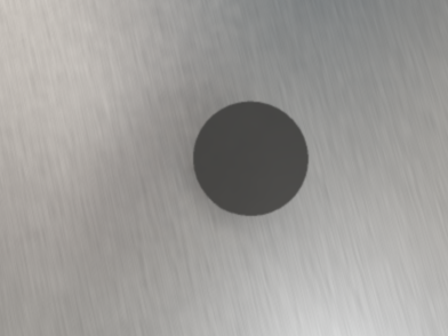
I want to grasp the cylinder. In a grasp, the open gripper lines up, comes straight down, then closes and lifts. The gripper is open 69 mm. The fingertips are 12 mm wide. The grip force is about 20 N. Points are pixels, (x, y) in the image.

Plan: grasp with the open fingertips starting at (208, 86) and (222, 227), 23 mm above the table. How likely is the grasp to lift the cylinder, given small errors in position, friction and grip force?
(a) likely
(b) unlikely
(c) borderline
c
